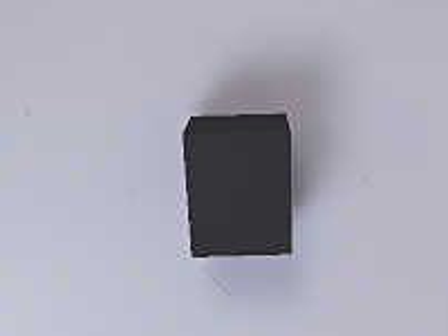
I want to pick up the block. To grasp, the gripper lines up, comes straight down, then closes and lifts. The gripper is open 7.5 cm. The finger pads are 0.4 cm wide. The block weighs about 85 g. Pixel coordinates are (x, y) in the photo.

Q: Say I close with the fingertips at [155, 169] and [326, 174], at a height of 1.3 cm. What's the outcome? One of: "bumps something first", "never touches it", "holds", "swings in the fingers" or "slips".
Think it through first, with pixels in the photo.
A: Way in: clear.
The fingers overlap it by 3.2 cm from their tips.
Width at the pads: 4.1 cm
Once gripped, the pads press on it head-on.
Weight: about 85 g
Center of mass: [240, 183], 0.3 cm horizontally from the middle of where it's gripped
The pads can hold that.
Answer: holds
